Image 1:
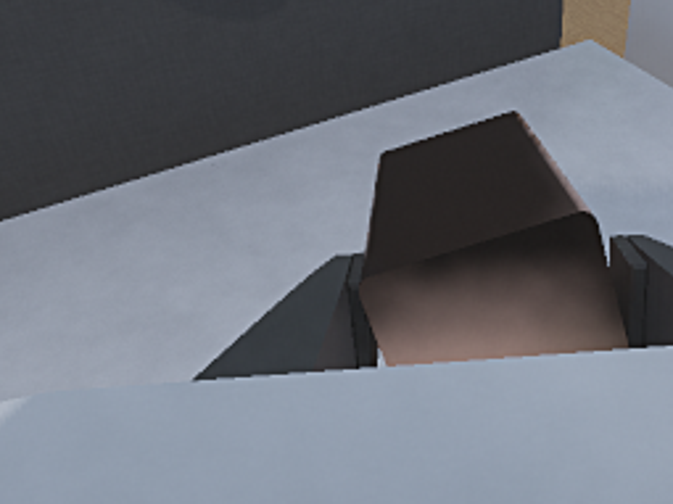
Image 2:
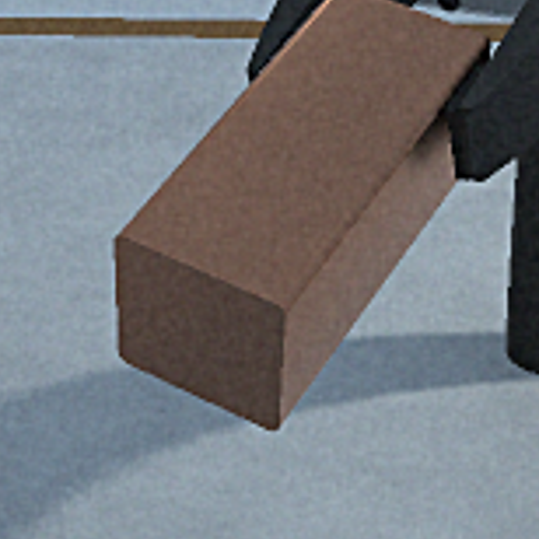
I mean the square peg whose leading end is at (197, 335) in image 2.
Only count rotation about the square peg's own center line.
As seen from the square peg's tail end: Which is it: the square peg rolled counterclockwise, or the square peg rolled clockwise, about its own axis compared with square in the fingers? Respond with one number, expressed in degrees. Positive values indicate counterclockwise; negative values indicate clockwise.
+14
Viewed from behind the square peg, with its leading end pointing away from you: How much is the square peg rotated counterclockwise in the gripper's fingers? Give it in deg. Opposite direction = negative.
+14
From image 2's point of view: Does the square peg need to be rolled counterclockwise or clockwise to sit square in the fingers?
counterclockwise
